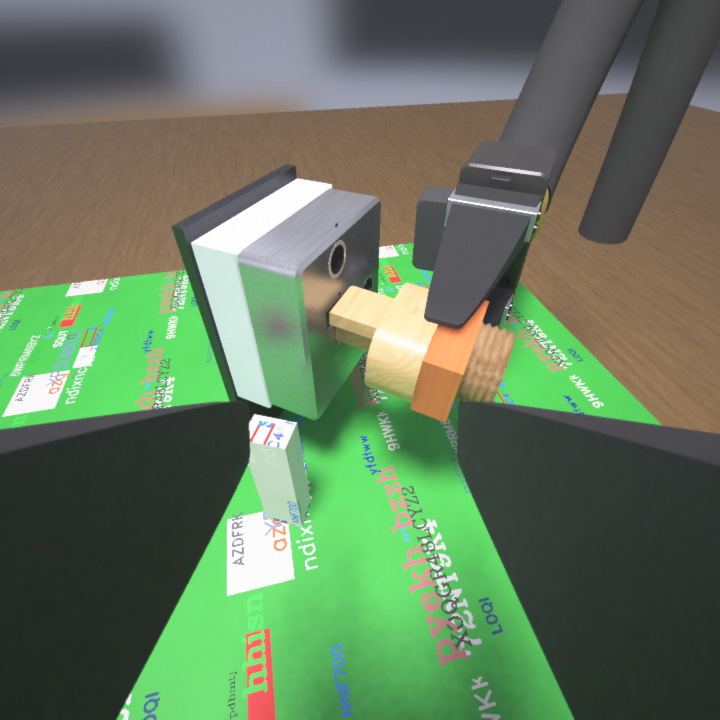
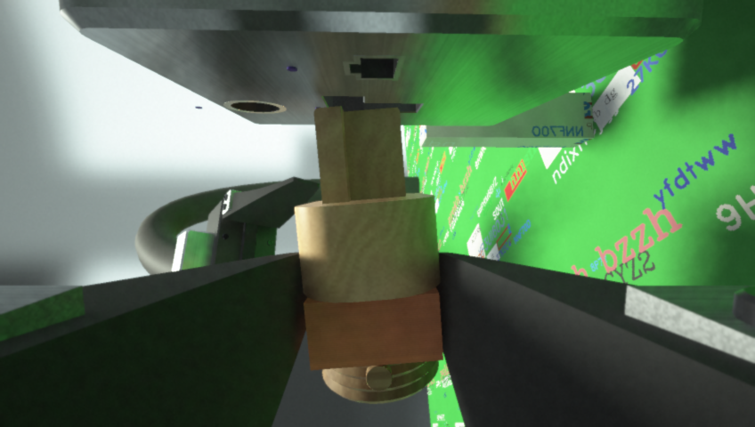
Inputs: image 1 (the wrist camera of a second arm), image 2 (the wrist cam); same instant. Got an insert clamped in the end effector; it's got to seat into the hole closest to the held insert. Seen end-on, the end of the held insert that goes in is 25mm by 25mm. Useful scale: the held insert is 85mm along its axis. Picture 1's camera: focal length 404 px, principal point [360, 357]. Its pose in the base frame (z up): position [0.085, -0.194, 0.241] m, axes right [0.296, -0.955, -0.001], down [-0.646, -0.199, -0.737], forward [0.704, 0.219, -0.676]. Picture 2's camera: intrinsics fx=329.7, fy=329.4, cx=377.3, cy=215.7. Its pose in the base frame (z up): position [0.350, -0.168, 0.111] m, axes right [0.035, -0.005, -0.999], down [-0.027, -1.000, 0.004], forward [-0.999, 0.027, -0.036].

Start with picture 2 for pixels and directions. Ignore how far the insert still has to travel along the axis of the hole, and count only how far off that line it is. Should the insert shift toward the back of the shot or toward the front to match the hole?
Toward the front

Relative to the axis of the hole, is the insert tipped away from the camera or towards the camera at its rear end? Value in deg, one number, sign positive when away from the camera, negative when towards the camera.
-1

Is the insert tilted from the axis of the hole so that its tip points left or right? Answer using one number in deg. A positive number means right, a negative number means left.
-5

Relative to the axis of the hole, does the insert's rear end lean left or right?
right

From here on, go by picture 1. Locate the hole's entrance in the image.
[340, 320]

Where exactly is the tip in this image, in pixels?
[339, 316]

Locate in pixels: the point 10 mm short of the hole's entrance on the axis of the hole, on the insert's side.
[357, 325]

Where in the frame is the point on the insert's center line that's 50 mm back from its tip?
[430, 347]

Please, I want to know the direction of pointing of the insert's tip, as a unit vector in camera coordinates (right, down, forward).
[-0.91, -0.33, 0.24]

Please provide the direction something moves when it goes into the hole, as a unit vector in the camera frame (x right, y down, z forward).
[-0.91, -0.28, 0.31]

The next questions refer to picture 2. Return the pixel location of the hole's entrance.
[373, 108]

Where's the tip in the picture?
[359, 113]

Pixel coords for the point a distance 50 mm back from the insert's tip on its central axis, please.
[372, 266]

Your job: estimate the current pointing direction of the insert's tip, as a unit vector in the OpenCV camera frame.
[-0.08, -0.99, -0.09]

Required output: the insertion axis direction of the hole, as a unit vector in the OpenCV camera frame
[0.00, -0.99, -0.11]

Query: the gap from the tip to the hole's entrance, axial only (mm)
1.2 mm

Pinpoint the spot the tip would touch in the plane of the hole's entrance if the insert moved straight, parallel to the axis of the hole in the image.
[359, 110]

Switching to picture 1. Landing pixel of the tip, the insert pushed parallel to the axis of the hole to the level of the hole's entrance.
[337, 316]
